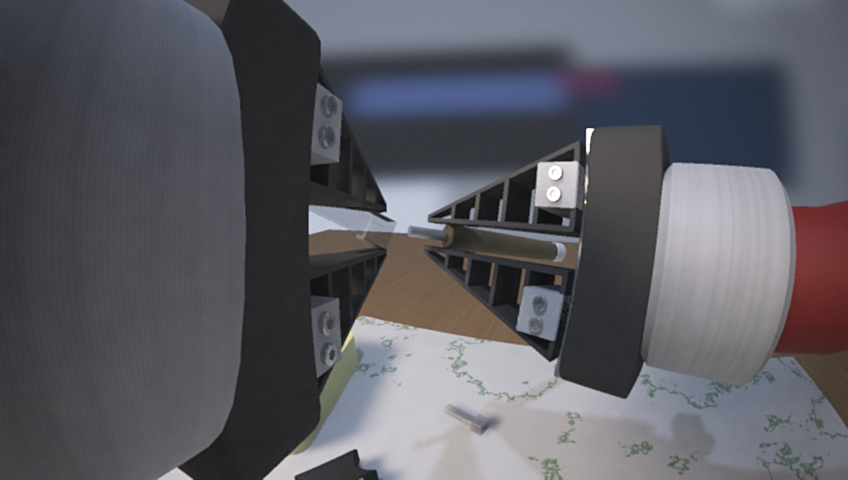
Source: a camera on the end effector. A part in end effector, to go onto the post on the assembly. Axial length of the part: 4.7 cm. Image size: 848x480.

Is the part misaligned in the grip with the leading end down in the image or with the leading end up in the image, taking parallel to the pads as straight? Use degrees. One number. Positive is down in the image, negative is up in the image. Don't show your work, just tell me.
24

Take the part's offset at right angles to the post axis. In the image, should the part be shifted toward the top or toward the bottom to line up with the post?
Toward the top

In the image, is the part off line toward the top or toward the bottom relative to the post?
Toward the bottom

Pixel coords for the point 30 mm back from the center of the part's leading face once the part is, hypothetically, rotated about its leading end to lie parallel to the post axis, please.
(325, 227)

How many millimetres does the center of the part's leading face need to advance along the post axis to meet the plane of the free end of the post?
13.3 mm

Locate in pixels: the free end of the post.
(409, 230)

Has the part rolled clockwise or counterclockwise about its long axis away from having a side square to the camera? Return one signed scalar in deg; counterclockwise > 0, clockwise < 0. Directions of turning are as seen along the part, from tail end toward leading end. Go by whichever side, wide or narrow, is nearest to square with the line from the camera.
9

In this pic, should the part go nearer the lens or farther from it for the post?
Farther

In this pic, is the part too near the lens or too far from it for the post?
Too near

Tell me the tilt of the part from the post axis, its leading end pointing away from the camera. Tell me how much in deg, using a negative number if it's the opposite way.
0

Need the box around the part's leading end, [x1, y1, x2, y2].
[376, 221, 397, 249]

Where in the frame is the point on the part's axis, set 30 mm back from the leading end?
(331, 208)

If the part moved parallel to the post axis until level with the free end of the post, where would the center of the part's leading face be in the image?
(411, 238)

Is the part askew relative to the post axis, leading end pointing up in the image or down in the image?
Down
